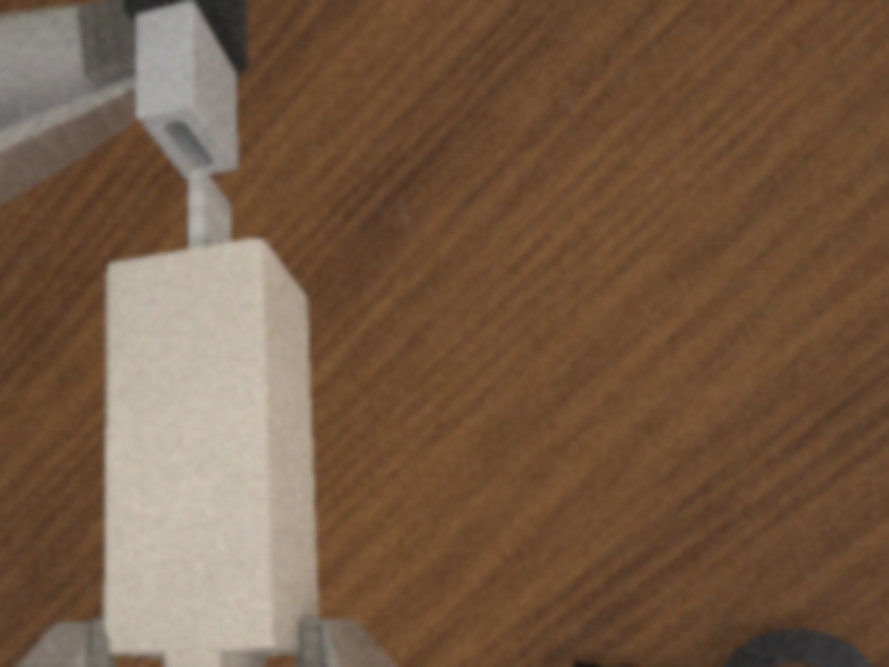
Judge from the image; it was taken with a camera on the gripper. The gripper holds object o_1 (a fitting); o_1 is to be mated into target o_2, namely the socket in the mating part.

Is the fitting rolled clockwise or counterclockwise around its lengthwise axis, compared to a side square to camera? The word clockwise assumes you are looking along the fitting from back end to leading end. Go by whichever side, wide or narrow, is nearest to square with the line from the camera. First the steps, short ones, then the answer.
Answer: Across its leading end, its midline runs from [202, 191] to [218, 188]
Square to the camera, that would run from [201, 190] to [218, 190]
So it's rolled about 20° counterclockwise
Answer: counterclockwise
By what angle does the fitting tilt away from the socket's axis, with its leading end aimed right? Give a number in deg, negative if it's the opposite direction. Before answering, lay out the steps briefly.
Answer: Leading end at [210, 190]
50 mm back along its center line: [216, 621]
If it were straight, that would be at [214, 621]
The difference has a component of 1.7 px right
At about 9.08 px/mm, that's 1.7 / 9.08 = 0.2 mm
Its back end leans asin(0.2 / 50) = 0° that way
Answer: 0
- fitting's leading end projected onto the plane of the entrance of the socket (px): [209, 145]
